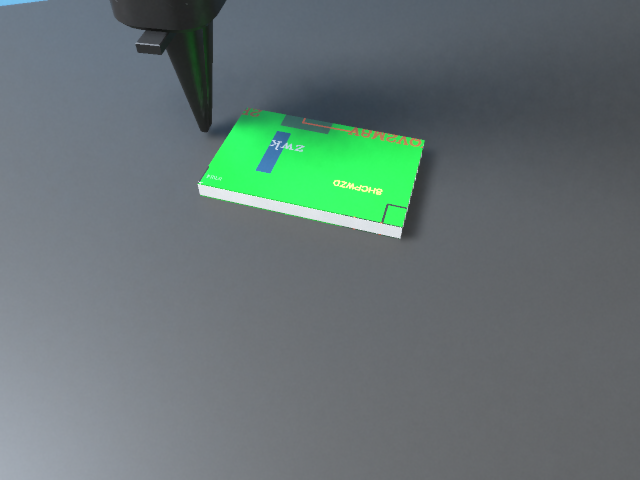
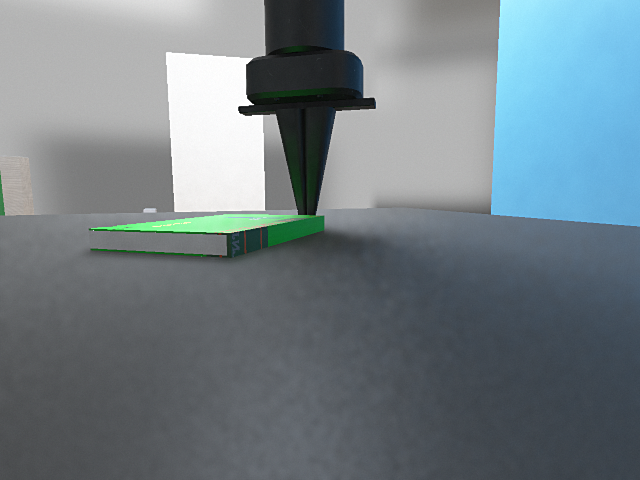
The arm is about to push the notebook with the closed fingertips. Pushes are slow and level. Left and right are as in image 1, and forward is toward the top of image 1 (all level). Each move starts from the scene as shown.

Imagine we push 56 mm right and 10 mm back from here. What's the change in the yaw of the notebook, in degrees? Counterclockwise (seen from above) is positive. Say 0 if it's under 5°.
-10

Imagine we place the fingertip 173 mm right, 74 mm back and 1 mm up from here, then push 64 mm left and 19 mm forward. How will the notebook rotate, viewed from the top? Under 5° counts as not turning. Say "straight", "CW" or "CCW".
straight

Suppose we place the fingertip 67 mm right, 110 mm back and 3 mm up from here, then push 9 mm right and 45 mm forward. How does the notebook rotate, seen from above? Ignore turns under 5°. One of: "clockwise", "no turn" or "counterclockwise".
no turn
